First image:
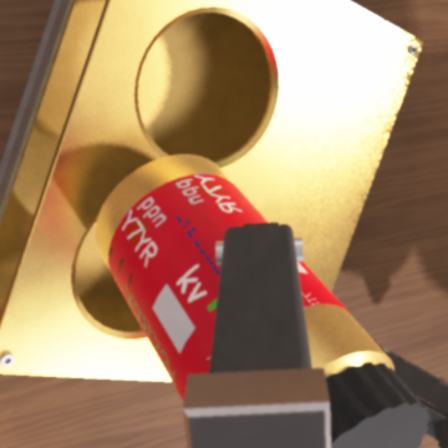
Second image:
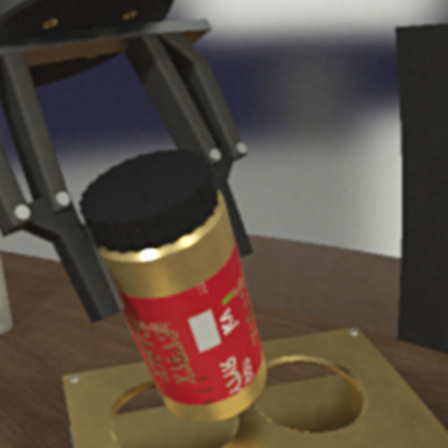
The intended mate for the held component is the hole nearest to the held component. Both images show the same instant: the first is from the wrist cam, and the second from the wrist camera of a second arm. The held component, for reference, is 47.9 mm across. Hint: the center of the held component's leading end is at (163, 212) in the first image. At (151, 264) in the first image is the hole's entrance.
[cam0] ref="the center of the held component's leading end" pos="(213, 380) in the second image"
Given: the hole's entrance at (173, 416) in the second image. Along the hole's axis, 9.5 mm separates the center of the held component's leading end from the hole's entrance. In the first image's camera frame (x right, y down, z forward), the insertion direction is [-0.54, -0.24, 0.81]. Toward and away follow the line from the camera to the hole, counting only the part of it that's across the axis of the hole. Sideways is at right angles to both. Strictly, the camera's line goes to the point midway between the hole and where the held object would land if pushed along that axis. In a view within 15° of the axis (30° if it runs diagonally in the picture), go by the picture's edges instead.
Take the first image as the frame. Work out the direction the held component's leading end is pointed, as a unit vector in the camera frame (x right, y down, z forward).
[-0.51, -0.53, 0.68]
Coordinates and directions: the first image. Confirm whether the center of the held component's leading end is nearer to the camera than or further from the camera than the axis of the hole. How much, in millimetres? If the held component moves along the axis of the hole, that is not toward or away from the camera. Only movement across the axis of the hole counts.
Nearer, 15.6 mm
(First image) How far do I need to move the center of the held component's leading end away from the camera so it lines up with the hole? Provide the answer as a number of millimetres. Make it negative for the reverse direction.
15.6
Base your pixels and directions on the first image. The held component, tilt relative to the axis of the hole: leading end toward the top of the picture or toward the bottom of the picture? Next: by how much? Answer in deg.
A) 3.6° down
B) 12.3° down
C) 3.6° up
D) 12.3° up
D
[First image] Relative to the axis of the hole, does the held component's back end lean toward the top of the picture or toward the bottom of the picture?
Down
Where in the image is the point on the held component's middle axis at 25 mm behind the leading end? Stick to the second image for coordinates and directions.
(200, 342)
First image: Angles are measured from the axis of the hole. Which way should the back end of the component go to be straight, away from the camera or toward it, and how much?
Toward the camera, 13.2 degrees.
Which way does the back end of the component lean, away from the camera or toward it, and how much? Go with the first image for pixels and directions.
Away from the camera, 13.2 degrees.
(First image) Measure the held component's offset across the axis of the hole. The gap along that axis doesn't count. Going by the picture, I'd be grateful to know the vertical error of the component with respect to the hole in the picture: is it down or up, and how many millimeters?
Up, 15.9 mm
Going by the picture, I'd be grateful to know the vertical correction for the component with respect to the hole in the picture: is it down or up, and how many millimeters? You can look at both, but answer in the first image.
Down, 15.9 mm
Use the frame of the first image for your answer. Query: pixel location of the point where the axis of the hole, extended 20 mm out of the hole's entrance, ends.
(176, 286)
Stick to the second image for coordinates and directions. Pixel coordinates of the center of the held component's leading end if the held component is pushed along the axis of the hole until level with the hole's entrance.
(213, 397)
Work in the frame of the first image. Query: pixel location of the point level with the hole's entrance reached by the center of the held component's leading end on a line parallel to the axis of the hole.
(151, 204)
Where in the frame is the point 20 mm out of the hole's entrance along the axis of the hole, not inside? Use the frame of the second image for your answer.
(171, 380)
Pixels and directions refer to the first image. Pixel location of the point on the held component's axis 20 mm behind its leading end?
(189, 250)
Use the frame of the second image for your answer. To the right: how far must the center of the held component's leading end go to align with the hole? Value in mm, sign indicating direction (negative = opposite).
-17.9
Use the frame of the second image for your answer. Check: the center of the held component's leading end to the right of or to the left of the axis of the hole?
Right
